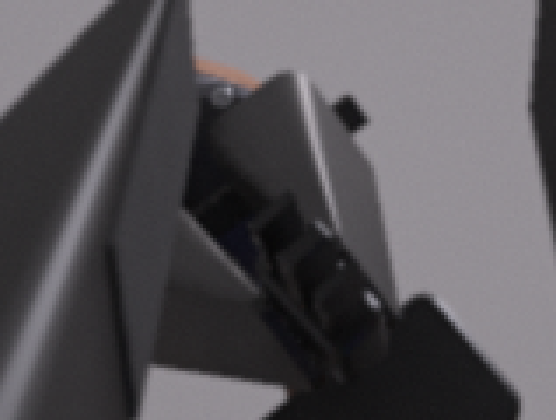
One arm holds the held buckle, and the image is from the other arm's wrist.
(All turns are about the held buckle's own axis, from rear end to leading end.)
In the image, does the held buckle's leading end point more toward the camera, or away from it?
toward
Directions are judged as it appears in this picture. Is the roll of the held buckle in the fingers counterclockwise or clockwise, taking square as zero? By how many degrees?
counterclockwise, 4°
